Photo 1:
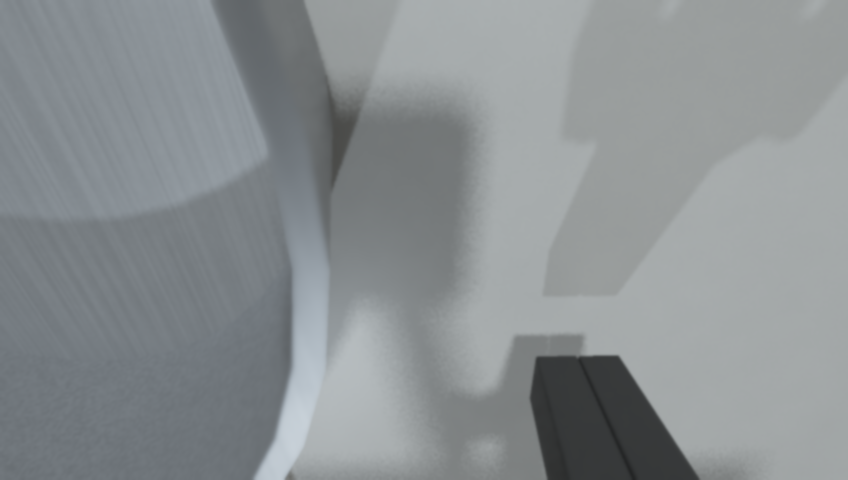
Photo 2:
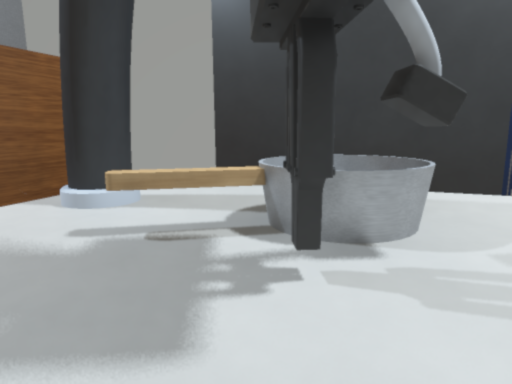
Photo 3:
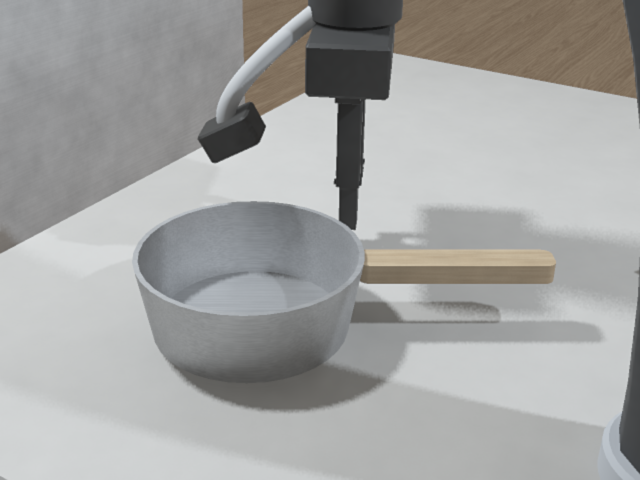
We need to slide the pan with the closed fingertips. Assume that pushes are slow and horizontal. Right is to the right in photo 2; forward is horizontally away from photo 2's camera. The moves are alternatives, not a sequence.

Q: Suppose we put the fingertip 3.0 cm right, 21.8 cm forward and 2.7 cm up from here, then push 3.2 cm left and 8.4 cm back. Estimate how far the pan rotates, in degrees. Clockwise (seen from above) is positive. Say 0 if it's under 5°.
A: -32

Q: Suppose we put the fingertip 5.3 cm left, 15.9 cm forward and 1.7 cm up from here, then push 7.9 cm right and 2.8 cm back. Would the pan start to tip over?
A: No

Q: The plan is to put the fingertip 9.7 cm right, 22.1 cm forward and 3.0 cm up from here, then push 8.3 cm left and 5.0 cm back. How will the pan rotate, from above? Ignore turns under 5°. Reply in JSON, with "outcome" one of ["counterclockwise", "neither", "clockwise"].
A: {"outcome": "counterclockwise"}
